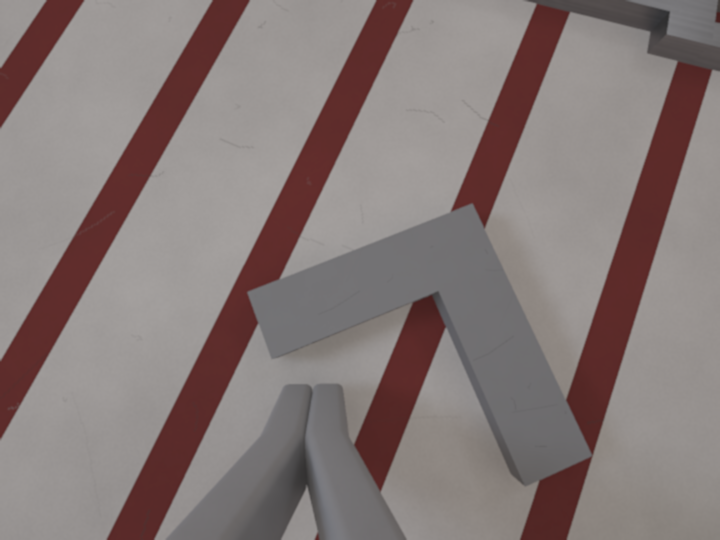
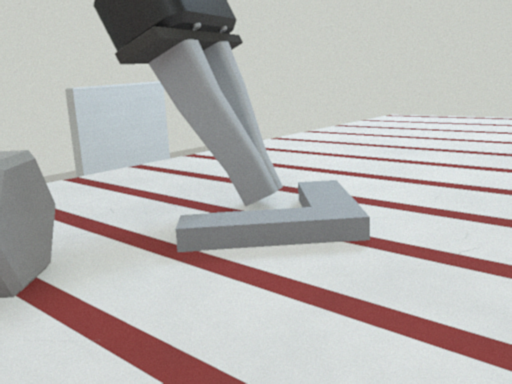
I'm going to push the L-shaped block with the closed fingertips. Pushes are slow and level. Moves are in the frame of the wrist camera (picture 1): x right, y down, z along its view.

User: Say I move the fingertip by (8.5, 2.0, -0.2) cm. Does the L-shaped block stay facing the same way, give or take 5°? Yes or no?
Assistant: No
